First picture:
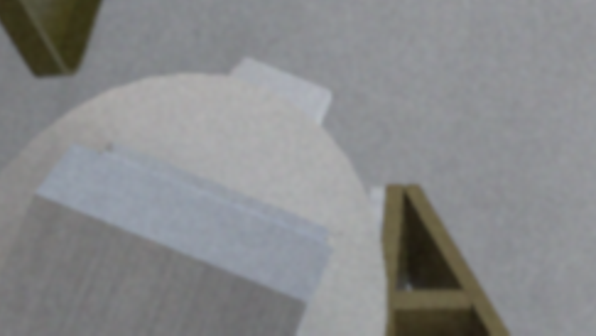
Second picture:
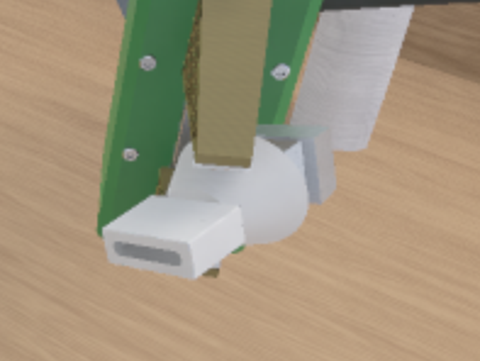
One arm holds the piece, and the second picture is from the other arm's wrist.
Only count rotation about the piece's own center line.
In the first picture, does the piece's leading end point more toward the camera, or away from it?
away
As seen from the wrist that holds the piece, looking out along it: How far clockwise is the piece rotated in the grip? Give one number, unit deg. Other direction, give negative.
+21.7
